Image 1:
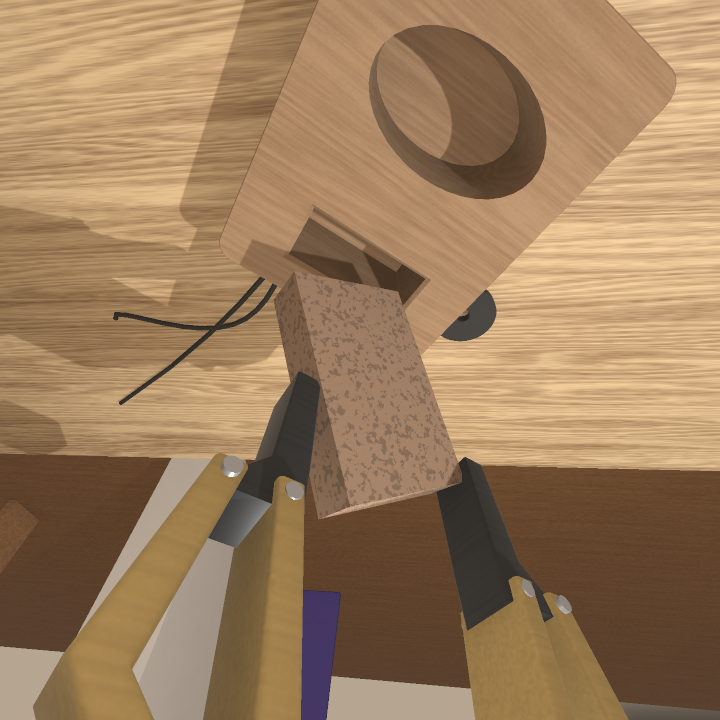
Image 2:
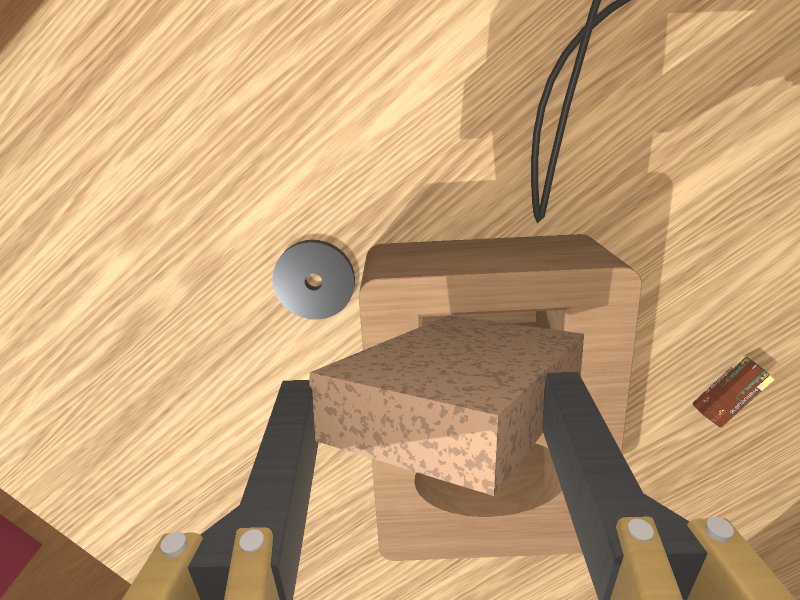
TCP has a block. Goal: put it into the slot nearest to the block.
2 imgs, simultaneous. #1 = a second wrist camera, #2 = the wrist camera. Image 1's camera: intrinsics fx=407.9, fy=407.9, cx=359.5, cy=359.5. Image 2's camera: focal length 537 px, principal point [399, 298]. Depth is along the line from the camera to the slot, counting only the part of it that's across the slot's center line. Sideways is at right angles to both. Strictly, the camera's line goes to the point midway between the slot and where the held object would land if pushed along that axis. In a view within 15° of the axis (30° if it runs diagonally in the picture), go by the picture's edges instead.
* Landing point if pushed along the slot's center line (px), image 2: [501, 328]
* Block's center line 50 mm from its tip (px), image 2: [456, 385]

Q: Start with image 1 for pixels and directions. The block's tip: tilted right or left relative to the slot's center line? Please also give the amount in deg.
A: Left, 24°

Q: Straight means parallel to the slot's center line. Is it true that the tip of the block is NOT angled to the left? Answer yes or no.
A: no
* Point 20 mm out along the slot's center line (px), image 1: [352, 290]
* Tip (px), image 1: [339, 295]

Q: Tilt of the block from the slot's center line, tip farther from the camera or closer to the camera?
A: Closer

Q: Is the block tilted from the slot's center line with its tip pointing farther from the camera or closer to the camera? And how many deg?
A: Closer, 22°
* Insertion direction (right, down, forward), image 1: [0.09, -0.64, 0.76]
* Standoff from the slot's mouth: 18.6 mm
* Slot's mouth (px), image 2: [493, 342]
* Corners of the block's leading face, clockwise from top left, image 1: [294, 270], [397, 291], [373, 314], [273, 299]
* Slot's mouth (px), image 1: [357, 268]
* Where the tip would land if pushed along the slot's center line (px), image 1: [344, 274]
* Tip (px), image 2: [510, 348]
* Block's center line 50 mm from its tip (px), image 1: [369, 402]

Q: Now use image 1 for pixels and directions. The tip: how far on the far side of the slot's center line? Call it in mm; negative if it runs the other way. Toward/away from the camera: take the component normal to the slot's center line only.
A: 4.9

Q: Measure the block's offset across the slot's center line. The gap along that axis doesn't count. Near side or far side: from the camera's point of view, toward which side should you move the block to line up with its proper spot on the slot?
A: Near side

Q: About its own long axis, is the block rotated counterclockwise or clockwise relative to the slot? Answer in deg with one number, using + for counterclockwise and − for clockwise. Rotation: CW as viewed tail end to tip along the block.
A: -1
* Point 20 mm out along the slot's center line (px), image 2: [502, 365]

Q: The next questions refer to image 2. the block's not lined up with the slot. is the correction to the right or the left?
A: to the left

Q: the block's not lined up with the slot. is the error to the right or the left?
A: to the right
